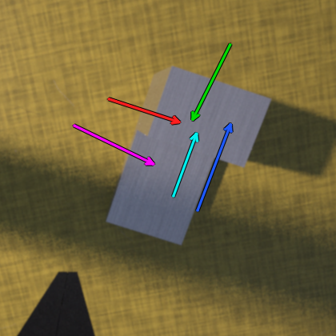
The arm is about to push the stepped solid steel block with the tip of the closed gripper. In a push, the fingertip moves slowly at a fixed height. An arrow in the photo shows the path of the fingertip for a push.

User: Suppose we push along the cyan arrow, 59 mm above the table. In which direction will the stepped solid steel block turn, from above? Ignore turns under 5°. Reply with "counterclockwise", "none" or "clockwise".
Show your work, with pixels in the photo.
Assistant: The push goes from (173, 196) to (196, 133).
In the photo, it goes mostly up.
The center of mass is at (184, 135). Projected to the push's height, it's at (194, 139).
The push's line passes through the center of mass.
Pushing up, through the center of mass, slides it with almost no turn.
Answer: none
